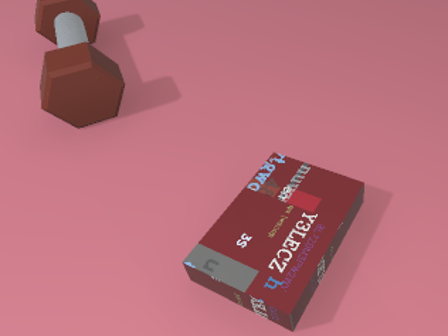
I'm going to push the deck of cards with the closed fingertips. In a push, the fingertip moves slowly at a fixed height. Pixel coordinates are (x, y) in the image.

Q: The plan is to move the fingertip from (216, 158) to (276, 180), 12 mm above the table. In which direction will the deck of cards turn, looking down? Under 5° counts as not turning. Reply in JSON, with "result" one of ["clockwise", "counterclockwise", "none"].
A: {"result": "clockwise"}
